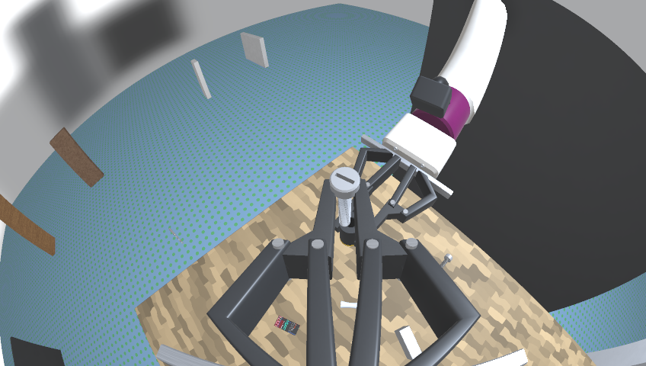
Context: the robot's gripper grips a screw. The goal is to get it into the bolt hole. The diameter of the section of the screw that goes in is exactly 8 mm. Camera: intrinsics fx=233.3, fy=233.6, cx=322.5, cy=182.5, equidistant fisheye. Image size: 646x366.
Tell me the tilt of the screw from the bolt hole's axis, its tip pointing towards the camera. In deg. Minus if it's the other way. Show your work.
If it were straight, the screw would be seen about 22° from end-on
It's seen about 22° from end-on
Its tail end leans 22 - 22 = 0°
=> 0
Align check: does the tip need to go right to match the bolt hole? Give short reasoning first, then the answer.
Tip at (344, 221), bolt hole at (350, 222)
Gap along the axis ≈ 29.1 mm
Pushed straight in, it lands at (344, 235)
Its miss has a component of 5.7 px left
Scale that way ≈ 1.21 px/mm
Offset = 5.7 / 1.21 = 4.7 mm
=> yes
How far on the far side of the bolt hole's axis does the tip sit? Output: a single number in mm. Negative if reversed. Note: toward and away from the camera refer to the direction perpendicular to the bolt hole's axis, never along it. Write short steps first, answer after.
Tip at (344, 221), bolt hole at (350, 222)
Gap along the axis ≈ 29.1 mm
Pushed straight in, it lands at (344, 235)
Its miss has a component of 13.2 px closer to the camera
Scale that way ≈ 1.13 px/mm
Offset = 13.2 / 1.13 = 11.7 mm
=> -11.7
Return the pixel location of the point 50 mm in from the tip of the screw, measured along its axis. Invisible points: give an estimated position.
(344, 184)
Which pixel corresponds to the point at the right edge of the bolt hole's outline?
(356, 222)
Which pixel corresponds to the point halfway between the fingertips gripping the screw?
(344, 191)
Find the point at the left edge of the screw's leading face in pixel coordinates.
(339, 221)
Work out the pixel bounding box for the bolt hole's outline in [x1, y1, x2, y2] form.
[345, 217, 356, 227]
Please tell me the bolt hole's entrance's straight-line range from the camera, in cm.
19.6 cm
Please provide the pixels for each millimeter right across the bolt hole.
1.2
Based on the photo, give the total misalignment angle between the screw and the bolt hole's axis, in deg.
0°
